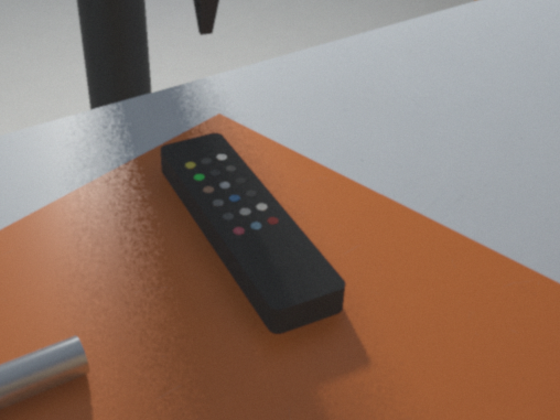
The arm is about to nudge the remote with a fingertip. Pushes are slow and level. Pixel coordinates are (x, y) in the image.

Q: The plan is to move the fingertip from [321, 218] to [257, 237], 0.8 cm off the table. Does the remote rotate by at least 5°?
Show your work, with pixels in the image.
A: In the image, it goes mostly left.
The center of mass is at [242, 220].
The push's line passes below the center of mass.
Pushing left, below the center of mass, turns it clockwise.
Answer: Yes.
